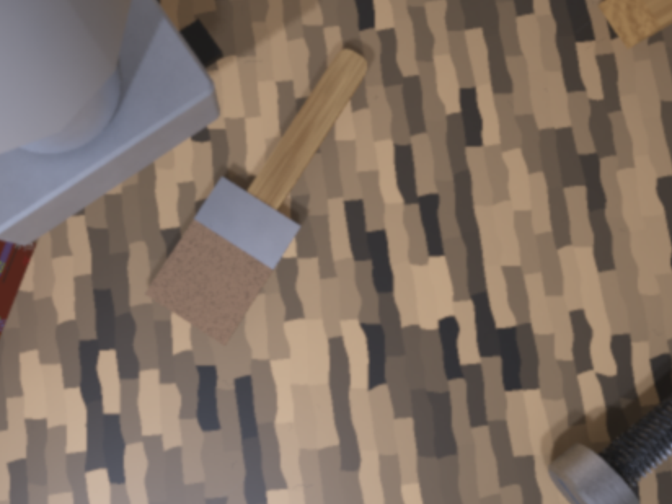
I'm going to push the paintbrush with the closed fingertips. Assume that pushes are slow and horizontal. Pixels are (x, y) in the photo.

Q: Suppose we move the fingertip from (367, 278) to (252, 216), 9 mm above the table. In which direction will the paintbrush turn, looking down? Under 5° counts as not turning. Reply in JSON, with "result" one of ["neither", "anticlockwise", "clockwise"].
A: {"result": "clockwise"}
